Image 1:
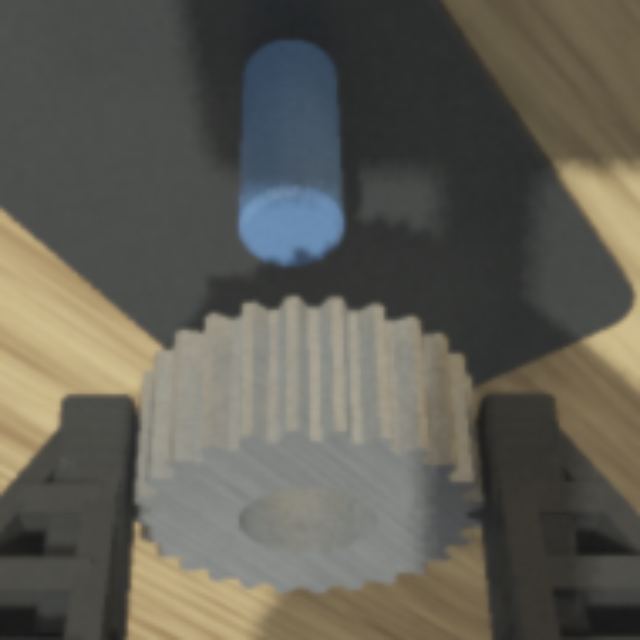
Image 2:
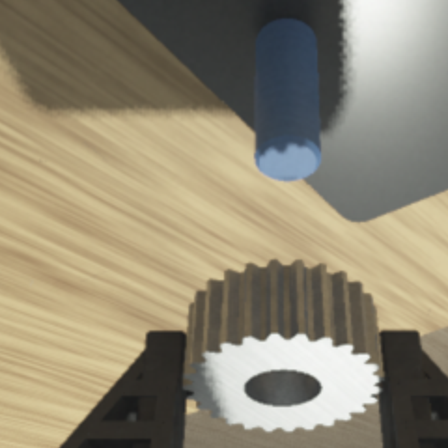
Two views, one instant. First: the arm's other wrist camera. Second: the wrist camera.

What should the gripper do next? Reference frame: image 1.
Tilt the gripped gear's rear end 7.4 degrees to the near side, pivoting on its leading end. Shift the gripped gear 1.4 mm left and 5.1 mm to the far side. Then slide it straight on.
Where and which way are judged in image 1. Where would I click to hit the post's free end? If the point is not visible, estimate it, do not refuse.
(291, 232)
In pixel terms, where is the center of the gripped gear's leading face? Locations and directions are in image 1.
(306, 398)
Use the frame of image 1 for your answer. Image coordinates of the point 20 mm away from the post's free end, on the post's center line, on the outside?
(292, 348)
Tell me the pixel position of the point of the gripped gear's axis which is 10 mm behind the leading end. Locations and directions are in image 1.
(307, 480)
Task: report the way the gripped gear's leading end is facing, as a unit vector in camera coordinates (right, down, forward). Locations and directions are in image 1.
[0.00, -0.85, 0.52]
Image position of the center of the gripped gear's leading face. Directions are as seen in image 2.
(281, 319)
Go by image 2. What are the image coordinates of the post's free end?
(287, 163)
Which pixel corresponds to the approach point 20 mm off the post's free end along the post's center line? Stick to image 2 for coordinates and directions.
(288, 248)
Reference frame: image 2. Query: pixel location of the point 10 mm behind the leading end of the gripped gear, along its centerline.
(282, 365)
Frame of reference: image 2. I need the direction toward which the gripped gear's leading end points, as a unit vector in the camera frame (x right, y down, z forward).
[0.00, -0.85, 0.52]
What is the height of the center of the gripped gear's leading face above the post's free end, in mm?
32.1
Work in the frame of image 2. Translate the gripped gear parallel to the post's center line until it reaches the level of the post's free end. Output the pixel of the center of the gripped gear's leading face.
(280, 179)
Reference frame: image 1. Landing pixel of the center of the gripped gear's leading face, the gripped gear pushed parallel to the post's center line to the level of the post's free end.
(302, 200)
